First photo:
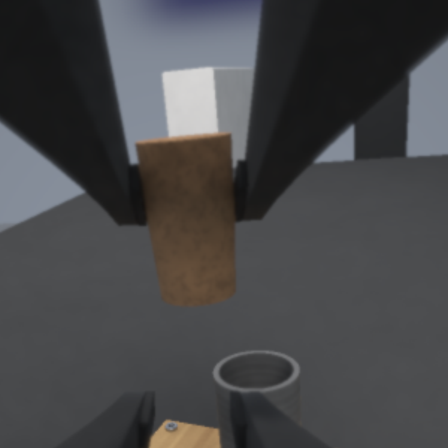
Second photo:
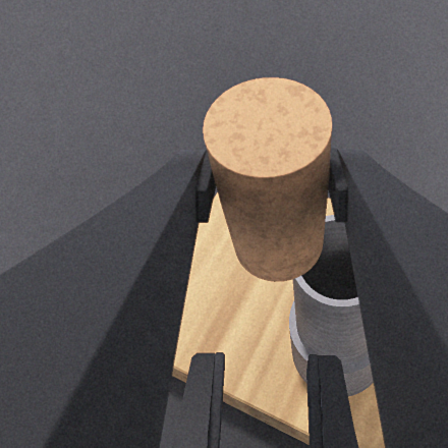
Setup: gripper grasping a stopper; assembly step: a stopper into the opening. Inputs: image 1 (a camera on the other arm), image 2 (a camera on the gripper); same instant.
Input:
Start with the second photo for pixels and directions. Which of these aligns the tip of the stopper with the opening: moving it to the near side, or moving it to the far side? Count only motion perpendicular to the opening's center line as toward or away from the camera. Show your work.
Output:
The second photo: bottom at x=278, y=240, opening at x=340, y=258
The first photo: bottom at x=198, y=293, opening at x=256, y=369
Let g be the gap along the axis, d the offset away from the second photo's camera, and s the offset to the right in the second photo
s ≈ -13.2 mm
In the second photo it looks 2.8 mm out along the axis: 0.46 g + 0.89 d + 0.08 s = 2.8
In the first photo it looks 18.7 mm out along the axis: 0.88 g + 0.47 d + 0.04 s = 18.7
Solving: g = 27.0 mm, d = -9.6 mm
Answer: far side
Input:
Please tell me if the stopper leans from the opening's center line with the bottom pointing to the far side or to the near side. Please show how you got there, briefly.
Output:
If it were straight, the stopper would be seen about 29° from end-on
It's seen about 31° from end-on
Its back end leans 31 - 29 = 2° to the far side, so its bottom points to the near side
Answer: near side
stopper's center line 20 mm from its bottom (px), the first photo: x=190, y=209
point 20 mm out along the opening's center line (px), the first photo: x=251, y=301
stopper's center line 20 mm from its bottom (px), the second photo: x=272, y=180
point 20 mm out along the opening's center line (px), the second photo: x=341, y=214
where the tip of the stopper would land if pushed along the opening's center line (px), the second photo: x=284, y=298
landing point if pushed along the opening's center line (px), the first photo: x=208, y=392
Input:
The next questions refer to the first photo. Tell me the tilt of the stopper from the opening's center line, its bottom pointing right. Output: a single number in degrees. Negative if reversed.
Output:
0
